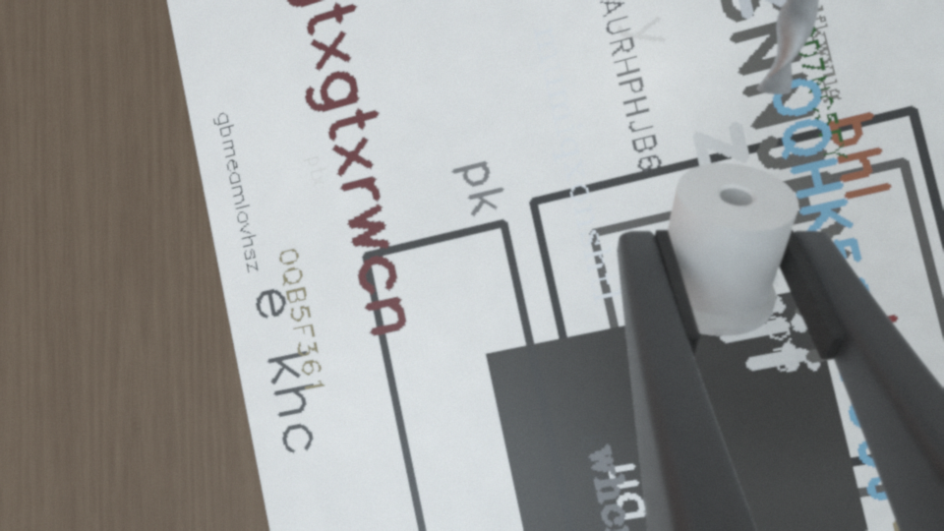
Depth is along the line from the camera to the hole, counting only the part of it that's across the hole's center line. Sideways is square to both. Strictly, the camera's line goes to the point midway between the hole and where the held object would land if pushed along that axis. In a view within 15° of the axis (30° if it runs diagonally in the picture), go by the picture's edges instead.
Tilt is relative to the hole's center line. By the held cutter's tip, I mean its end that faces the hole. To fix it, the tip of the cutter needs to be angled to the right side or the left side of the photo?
It needs to be angled to the right side.

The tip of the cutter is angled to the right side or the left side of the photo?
It is angled to the left side.

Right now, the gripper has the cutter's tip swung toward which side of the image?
Left

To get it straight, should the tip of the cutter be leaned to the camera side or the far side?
Lean it 6° to the camera side.

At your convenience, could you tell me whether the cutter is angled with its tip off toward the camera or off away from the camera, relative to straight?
Away

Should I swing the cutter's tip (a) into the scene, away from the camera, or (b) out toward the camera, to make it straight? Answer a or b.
b

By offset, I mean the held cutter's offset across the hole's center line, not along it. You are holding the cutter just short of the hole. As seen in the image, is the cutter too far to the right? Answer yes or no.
Yes
